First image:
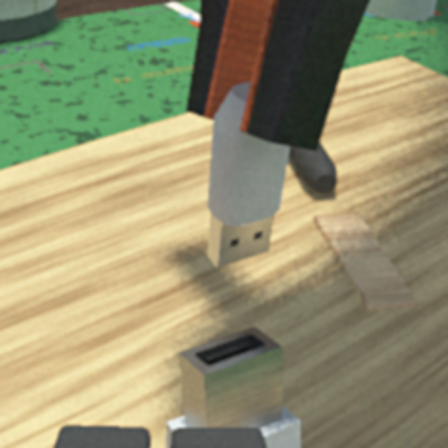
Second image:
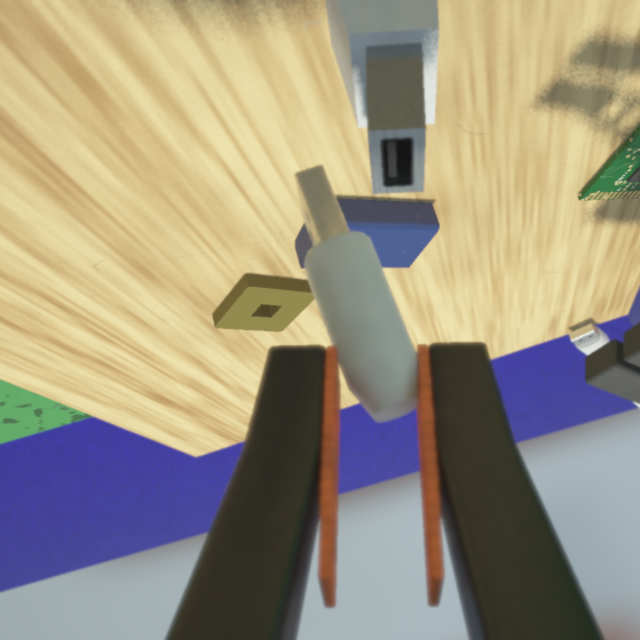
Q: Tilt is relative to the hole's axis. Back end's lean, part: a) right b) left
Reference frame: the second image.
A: a
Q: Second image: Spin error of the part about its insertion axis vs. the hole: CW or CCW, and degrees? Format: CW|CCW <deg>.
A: CW 2
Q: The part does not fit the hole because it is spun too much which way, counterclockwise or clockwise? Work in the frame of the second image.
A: clockwise
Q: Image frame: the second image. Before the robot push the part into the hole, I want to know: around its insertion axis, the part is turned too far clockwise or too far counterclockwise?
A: Too far clockwise
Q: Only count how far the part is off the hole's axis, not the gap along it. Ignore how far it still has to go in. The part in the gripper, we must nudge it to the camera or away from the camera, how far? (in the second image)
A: Away from the camera, 9.6 mm.
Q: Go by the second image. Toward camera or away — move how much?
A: 9.6 mm away from the camera.
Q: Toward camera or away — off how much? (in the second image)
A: 9.6 mm toward the camera.
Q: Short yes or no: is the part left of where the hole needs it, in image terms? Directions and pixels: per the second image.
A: Yes
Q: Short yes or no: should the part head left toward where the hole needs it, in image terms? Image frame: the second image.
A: No
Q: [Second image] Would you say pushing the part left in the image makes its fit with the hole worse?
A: Yes
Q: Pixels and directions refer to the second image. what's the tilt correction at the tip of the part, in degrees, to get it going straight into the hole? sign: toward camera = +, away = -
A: -2°
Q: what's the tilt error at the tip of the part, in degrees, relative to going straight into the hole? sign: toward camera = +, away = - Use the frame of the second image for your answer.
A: +2°
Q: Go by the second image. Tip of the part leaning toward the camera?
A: Yes
